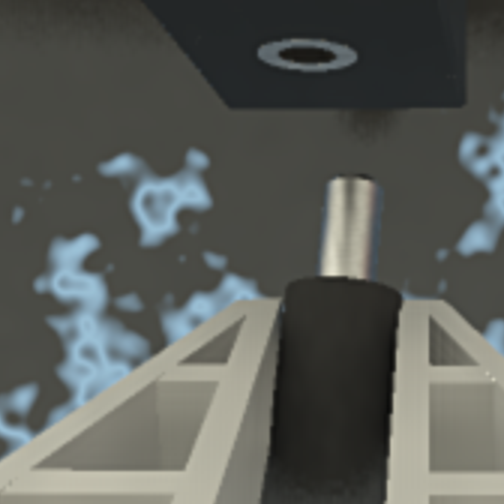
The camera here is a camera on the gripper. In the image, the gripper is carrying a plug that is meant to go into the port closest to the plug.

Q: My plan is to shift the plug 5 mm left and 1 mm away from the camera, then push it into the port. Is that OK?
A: No. Swing the plug's back end 4 degrees right and 8 degrees away from the camera, pivoting on its leading end. Then make that move, and slide it straight in.

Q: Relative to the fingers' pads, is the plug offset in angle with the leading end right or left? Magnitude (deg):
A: right, 4 degrees
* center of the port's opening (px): x=307, y=55
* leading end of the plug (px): x=355, y=180
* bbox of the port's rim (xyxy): [277, 45, 337, 63]
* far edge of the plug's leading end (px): x=354, y=187
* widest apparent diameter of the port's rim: 59 px
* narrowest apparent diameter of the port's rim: 18 px
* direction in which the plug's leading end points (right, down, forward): [0.07, -0.88, 0.47]
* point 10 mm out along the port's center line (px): x=303, y=154
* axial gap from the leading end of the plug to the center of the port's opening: 13 mm
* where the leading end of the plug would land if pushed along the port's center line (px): x=359, y=52
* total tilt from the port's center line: 9 degrees
